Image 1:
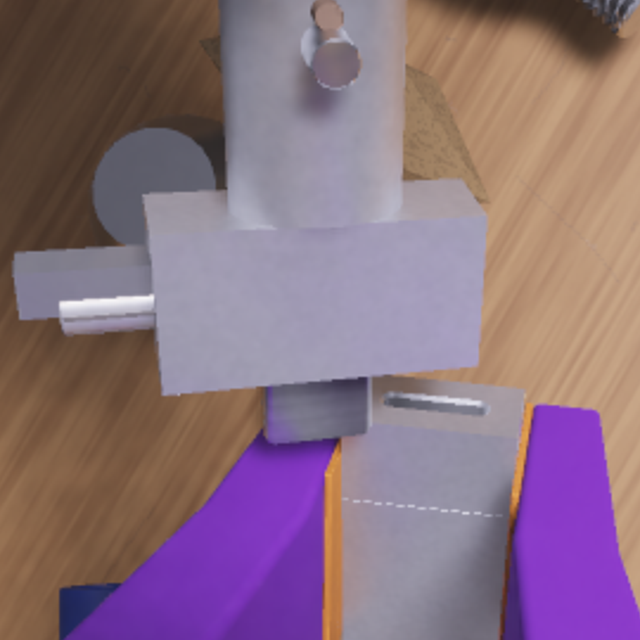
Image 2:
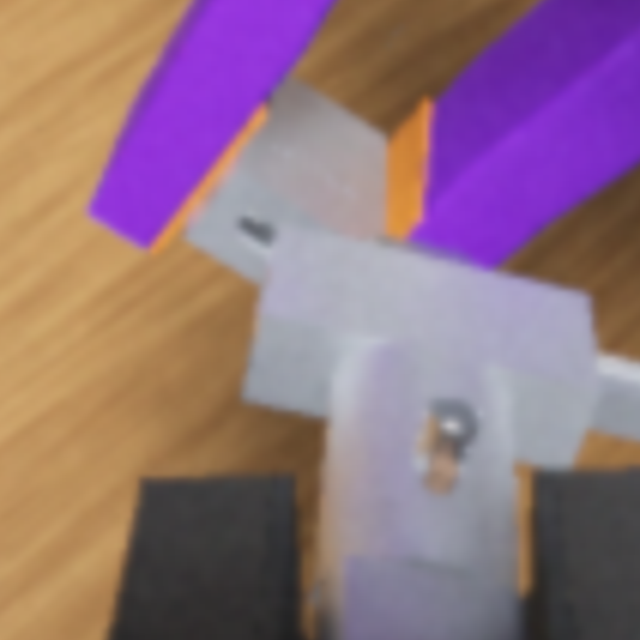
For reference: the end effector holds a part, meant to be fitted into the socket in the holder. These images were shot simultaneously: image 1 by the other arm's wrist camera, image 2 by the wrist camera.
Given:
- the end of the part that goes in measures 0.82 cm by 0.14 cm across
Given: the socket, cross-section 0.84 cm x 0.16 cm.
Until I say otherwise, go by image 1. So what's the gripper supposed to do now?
Tilt the part's back end 2° towards the camera, pivoting on its tip. Twist it 22° clockwise, as seen from its back end. Move the part 9.2 mm right and 4.8 mm away from the camera. Then push it straight in.
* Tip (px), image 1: (318, 434)
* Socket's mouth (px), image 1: (435, 403)
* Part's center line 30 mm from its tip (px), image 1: (314, 47)
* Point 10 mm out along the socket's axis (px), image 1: (439, 295)
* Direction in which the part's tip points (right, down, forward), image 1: [-0.07, 0.85, 0.52]
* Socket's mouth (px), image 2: (286, 251)
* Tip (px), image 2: (422, 251)
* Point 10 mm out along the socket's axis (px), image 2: (278, 318)
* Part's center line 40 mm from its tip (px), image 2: (418, 611)
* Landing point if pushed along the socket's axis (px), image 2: (422, 249)
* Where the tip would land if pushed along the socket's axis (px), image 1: (318, 437)
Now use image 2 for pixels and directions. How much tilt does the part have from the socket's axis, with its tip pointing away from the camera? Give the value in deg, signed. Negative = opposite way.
-2
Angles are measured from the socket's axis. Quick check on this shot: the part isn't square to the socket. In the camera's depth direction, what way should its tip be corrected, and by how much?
Away from the camera, 2°
